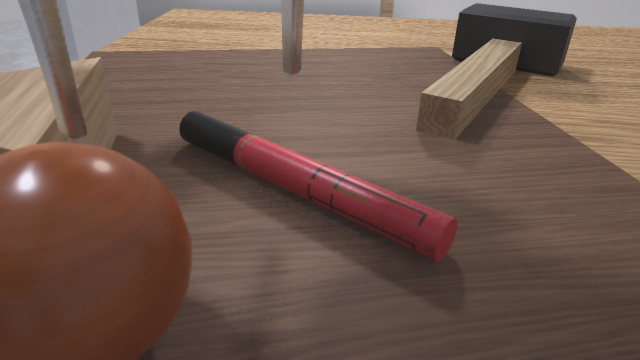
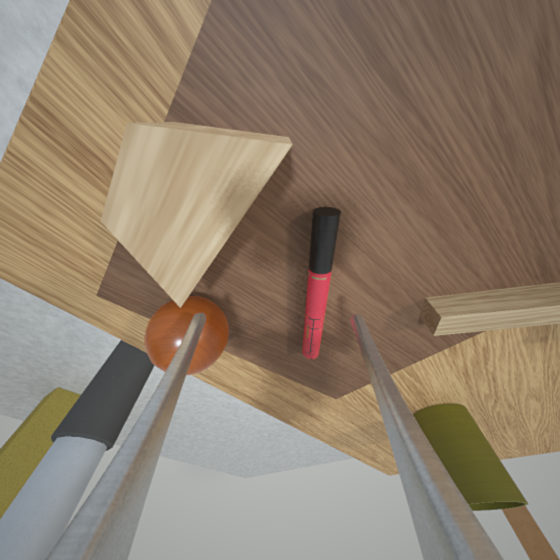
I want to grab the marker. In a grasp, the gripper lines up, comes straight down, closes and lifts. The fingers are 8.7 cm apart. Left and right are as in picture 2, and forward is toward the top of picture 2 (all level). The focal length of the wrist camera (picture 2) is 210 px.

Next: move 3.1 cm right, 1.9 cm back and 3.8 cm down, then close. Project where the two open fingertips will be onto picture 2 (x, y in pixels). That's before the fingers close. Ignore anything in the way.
[263, 297] and [372, 298]

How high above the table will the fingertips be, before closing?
0.6 cm

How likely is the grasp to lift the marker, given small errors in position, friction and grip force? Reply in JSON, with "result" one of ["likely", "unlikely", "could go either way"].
{"result": "likely"}
